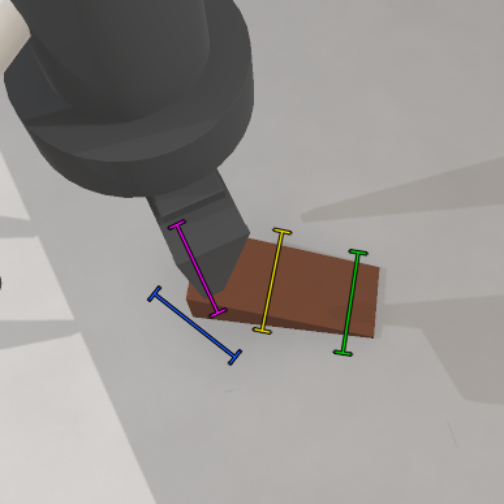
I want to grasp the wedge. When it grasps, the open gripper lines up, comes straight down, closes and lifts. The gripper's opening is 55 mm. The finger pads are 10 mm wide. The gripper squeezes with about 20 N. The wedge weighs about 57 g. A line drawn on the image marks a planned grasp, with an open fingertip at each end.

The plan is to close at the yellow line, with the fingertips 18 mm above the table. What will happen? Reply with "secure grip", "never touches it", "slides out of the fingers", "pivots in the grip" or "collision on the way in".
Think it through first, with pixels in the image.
Open fingertips: (262, 330) and (282, 231)
Way in: clear.
The fingers overlap it by 3 mm from their tips.
Width at the pads: 39 mm
Once gripped, the pads press on it about 5° from head-on.
Weight: about 57 g
Center of mass: (262, 283), 5 mm horizontally from the middle of where it's gripped
The pads can hold that.
Answer: secure grip
